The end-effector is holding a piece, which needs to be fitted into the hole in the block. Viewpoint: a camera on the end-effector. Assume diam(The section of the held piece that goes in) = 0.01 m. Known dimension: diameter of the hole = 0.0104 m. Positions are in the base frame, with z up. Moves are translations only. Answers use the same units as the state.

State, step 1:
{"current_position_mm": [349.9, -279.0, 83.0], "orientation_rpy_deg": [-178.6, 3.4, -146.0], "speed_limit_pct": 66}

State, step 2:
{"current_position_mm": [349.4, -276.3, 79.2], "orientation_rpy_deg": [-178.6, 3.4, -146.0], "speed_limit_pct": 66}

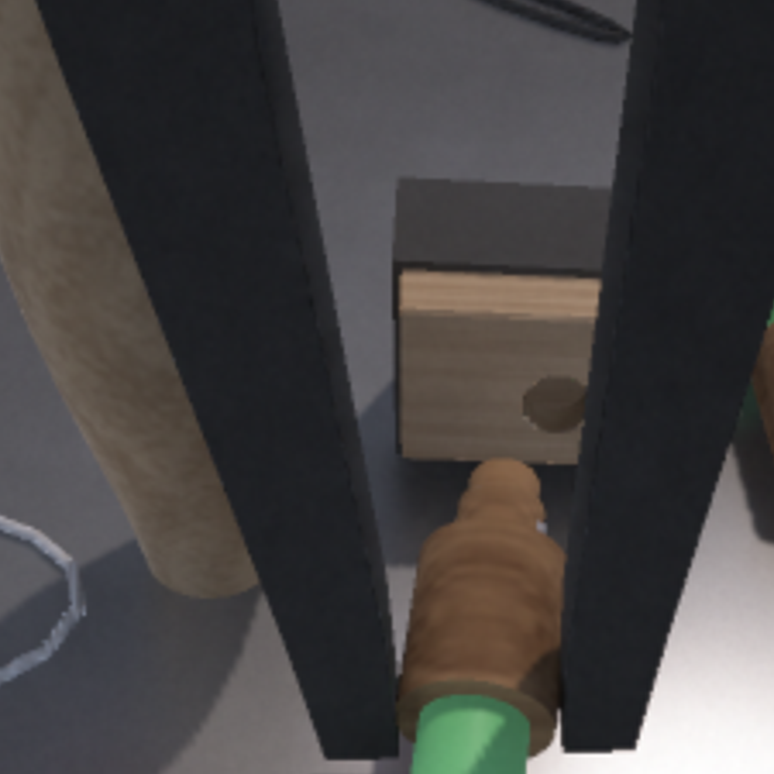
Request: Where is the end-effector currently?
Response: [349.4, -276.3, 79.2]

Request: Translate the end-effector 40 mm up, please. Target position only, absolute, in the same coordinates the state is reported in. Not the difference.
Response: [349.4, -276.3, 119.2]
